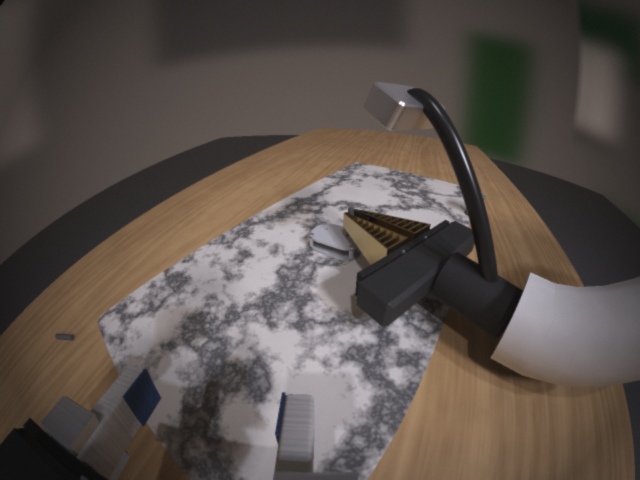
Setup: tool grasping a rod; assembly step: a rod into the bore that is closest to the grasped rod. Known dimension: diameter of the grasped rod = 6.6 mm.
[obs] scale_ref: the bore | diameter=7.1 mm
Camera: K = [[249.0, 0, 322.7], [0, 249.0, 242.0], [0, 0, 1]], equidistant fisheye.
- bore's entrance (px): (349,235)
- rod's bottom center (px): (349,234)
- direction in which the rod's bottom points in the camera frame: [0.01, 0.81, 0.59]
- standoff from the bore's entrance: 1.6 mm
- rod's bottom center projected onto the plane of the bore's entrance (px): (349,235)
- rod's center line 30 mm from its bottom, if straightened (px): (350,210)

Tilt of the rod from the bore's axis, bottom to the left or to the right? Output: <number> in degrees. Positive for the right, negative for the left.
-1

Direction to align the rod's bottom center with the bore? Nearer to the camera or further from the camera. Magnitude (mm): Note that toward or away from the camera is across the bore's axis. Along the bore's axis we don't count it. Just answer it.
nearer, 0.6 mm
